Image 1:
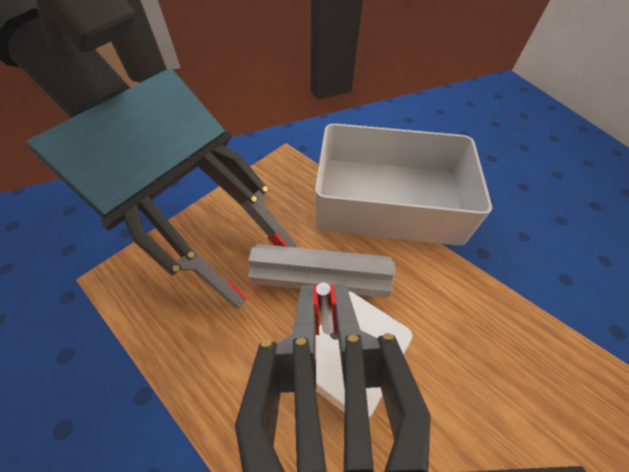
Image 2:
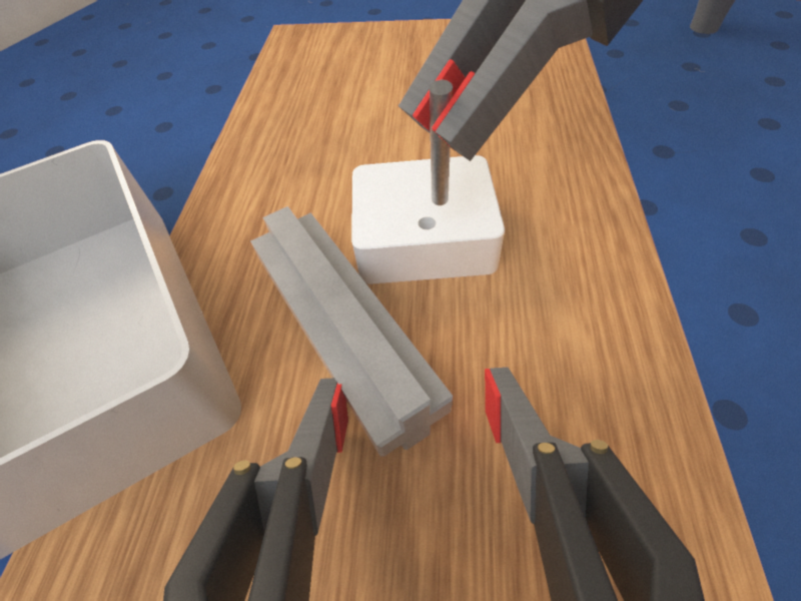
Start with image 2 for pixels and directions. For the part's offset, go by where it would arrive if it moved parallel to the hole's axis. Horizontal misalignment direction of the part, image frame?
right
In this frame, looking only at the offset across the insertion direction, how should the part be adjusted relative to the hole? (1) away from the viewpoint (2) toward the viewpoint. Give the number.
1
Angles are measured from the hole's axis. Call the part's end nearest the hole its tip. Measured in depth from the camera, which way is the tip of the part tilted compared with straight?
Away from the camera
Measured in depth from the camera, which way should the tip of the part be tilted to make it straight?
Toward the camera
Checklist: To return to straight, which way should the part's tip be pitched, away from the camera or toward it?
The tip should be pitched 8° toward the camera.
